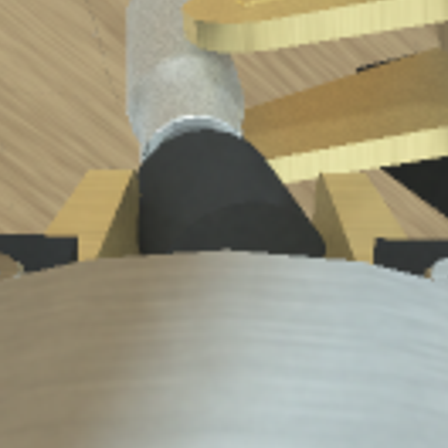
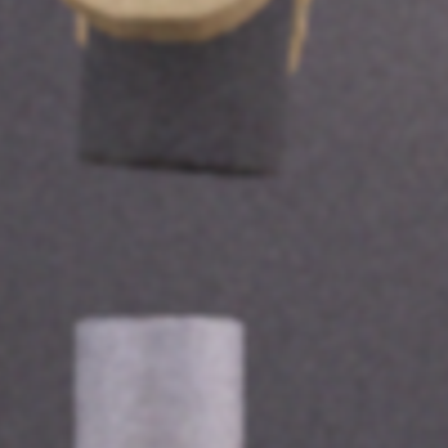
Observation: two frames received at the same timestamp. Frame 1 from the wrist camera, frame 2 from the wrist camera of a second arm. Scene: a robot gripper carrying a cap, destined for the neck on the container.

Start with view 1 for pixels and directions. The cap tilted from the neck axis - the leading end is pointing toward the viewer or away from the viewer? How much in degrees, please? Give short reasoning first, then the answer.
If it were straight, the cap would be seen about 28° from end-on
It's seen about 25° from end-on
Its rear end leans 28 - 25 = 3° toward the viewer, so its leading end points away from the viewer
Answer: 3° away
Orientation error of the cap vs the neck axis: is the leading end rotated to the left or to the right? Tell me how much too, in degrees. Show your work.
Leading end at [203, 199]
10 mm back along its center line: [221, 236]
If it were straight, that would be at [210, 245]
The difference has a component of 11.8 px to the right
At about 9.96 px/mm, that's 11.8 / 9.96 = 1.2 mm
Its rear end leans asin(1.2 / 10) = 7° that way, so its leading end points to the left
Answer: 7° left
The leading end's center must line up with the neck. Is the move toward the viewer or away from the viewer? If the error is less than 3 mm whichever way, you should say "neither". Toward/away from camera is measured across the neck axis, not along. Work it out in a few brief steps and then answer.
View 1: leading end at [203, 199], neck at [195, 165]
View 2: leading end at [179, 168], neck at [158, 323]
Let g be the gap along the axis, d the offset away from view 1's camera, and s the offset to the right in view 1
s ≈ 0.2 mm
In view 1 it looks 3.8 mm out along the axis: 0.43 g + 0.9 d = 3.8
In view 2 it looks 12.3 mm out along the axis: 1.0 g + 0.05 s = 12.3
Solving: g = 12.3 mm, d = -1.6 mm
Answer: neither
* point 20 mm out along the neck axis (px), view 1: [209, 248]
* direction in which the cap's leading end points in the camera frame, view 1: [-0.24, -0.26, 0.94]
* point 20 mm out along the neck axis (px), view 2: [157, 73]
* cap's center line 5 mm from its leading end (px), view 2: [183, 105]
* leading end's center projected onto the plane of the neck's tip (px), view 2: [179, 322]
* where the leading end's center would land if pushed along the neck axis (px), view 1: [195, 152]
